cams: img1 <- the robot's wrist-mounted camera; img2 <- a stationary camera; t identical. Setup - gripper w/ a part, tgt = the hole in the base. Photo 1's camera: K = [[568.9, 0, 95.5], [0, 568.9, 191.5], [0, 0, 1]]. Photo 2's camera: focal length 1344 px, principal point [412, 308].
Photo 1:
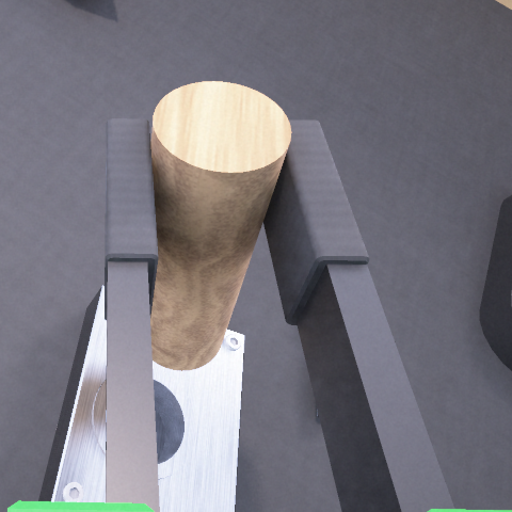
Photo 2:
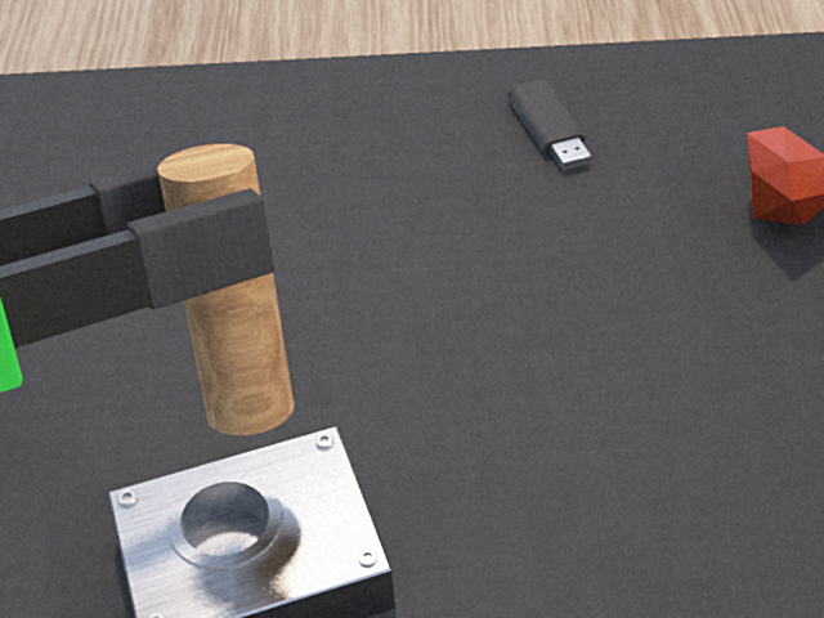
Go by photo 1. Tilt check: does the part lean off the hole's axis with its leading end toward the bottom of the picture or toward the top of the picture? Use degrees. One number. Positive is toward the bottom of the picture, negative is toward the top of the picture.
7
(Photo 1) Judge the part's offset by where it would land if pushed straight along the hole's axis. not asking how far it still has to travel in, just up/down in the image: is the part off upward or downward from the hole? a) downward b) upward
b
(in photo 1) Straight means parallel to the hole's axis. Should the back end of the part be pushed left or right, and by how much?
Right, 17°
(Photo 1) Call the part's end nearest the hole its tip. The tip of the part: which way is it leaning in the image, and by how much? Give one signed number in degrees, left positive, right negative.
-17°
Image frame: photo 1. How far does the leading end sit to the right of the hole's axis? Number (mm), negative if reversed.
-3.1
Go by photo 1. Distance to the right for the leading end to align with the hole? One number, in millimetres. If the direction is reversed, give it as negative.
3.1
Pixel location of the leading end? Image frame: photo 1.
[178, 328]
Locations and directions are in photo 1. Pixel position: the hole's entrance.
[145, 419]
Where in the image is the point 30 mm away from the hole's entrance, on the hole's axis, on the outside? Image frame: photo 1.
[183, 393]
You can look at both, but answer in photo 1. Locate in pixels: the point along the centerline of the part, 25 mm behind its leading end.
[188, 279]
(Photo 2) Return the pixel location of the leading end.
[250, 410]
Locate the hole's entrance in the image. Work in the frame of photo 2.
[224, 517]
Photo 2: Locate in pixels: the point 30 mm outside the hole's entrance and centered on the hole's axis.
[209, 456]
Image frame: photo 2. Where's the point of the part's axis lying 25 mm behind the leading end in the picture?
[237, 335]
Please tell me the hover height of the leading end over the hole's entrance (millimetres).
36.7
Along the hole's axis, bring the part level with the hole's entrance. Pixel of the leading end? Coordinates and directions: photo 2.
[266, 487]
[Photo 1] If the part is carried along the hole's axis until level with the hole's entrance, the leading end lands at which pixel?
[134, 369]
